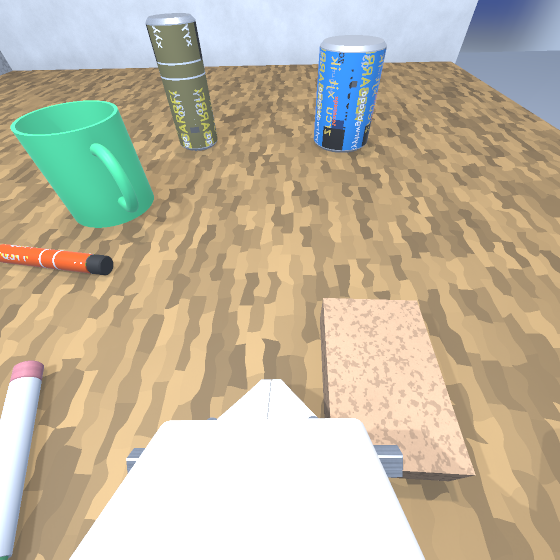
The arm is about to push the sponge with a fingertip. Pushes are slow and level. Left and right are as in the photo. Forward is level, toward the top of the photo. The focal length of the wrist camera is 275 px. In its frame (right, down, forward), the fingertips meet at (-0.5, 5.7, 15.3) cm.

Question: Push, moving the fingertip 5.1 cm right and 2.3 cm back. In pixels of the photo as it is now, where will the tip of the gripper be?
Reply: (372, 427)

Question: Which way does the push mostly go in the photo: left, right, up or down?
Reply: right

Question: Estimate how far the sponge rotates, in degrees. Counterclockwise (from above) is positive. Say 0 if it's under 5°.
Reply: 31

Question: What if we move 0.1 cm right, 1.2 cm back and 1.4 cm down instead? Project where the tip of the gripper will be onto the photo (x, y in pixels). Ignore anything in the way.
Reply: (273, 412)
